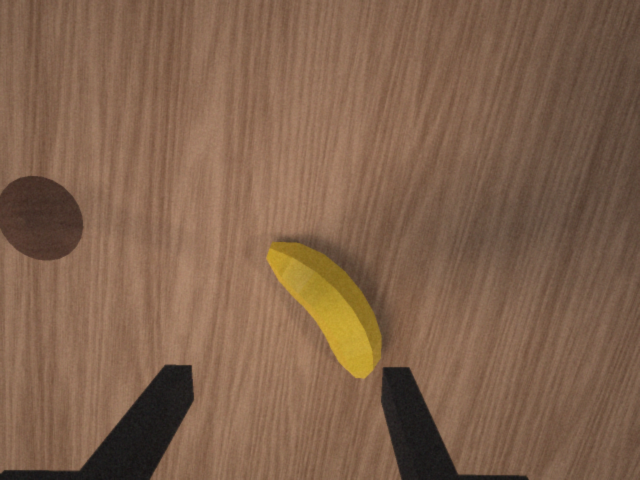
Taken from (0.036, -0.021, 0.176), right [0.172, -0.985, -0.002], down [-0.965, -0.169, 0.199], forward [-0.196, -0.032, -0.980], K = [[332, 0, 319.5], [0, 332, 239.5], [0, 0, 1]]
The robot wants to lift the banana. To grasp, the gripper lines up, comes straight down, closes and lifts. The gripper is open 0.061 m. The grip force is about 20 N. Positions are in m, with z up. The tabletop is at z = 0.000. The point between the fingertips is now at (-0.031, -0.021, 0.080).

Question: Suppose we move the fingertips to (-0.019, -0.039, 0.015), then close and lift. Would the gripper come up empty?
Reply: Yes.
